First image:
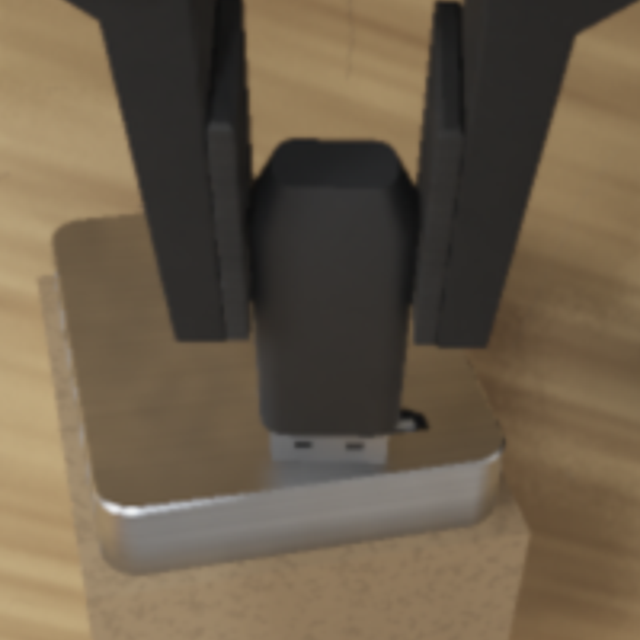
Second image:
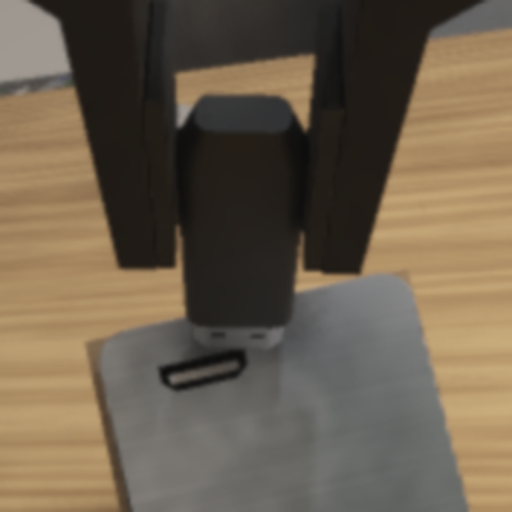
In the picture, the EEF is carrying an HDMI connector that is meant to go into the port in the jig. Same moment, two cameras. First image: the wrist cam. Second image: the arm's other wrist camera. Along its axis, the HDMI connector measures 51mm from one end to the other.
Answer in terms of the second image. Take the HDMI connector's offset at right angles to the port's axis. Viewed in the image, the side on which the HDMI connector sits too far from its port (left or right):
Right
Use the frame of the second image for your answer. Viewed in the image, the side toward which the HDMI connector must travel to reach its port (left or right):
Left
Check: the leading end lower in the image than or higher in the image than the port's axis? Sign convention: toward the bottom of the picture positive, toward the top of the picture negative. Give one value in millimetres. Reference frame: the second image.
-5.3
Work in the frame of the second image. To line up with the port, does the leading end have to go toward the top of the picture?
No
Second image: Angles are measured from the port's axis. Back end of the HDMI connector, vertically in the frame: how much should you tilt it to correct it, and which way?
17°, down
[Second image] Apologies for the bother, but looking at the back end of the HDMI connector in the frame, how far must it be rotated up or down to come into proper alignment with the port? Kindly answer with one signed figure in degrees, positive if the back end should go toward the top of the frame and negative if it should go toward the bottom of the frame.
-17°
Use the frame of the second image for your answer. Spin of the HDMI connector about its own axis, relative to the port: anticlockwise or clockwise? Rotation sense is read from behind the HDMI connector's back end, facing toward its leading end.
Clockwise
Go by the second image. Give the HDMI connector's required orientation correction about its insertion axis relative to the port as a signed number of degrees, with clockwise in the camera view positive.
-14°
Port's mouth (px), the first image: (371, 424)
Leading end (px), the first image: (329, 447)
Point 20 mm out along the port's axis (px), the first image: (381, 295)
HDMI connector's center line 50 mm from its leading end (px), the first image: (335, 168)
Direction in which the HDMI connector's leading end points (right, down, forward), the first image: [-0.03, 0.43, 0.90]
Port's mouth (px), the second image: (204, 371)
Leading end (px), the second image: (238, 337)
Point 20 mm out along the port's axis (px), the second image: (198, 340)
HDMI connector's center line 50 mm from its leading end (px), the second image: (243, 116)
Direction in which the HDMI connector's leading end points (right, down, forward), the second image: [-0.03, 0.43, 0.90]
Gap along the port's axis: 0.8 mm
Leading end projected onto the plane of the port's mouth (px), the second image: (238, 338)
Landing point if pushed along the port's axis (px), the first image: (328, 452)
